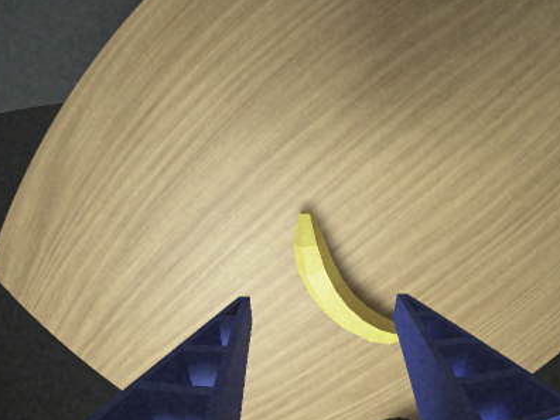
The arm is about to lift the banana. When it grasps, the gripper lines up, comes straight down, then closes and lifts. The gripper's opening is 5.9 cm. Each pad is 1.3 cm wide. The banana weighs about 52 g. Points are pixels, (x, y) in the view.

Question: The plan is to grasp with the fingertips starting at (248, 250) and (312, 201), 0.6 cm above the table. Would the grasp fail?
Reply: Yes.
